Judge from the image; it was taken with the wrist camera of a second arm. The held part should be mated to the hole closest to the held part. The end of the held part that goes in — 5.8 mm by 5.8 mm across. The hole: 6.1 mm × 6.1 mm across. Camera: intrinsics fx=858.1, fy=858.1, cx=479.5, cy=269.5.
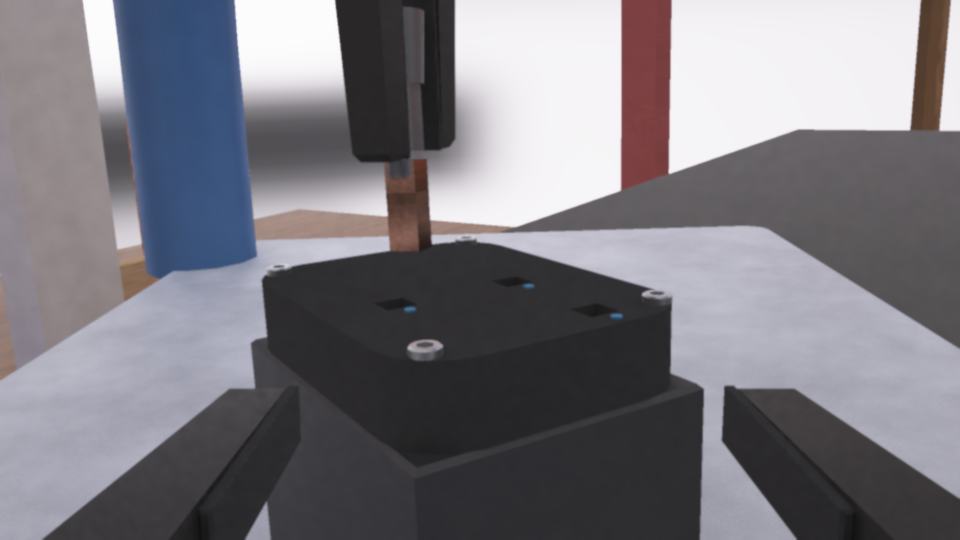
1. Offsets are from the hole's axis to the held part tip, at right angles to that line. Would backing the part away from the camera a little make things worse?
Yes
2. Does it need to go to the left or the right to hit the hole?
left
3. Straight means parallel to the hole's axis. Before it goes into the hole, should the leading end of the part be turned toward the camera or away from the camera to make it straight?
away
